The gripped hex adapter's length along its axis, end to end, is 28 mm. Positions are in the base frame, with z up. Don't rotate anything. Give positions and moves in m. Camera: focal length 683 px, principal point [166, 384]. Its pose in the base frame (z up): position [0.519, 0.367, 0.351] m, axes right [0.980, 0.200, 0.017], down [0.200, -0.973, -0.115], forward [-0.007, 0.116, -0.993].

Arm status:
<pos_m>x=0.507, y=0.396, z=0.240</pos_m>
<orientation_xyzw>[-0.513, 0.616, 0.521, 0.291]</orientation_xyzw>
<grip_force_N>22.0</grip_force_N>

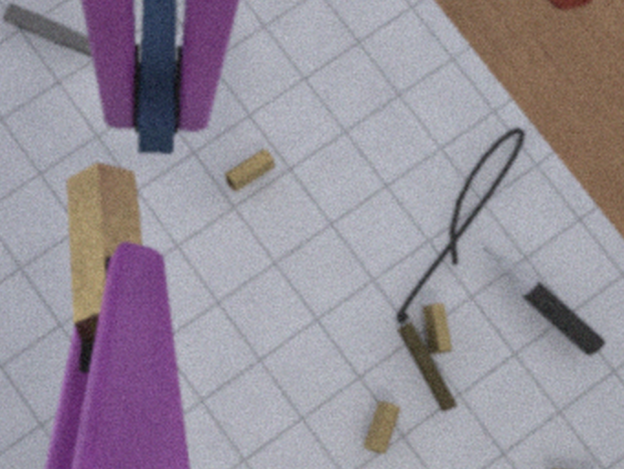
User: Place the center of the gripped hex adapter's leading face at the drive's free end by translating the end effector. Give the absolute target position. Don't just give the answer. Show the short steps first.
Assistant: Now at x=0.507, y=0.396, z=0.240
Move by x=0.007, y=0.010, z=0.001
x: 0.507 + 0.007 = 0.514
y: 0.396 + 0.010 = 0.406
z: 0.240 + 0.001 = 0.241
So: x=0.514, y=0.406, z=0.241
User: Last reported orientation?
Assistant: [-0.513, 0.616, 0.521, 0.291]
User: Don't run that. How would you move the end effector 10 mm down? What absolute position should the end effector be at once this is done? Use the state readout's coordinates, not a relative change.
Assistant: x=0.507, y=0.396, z=0.230
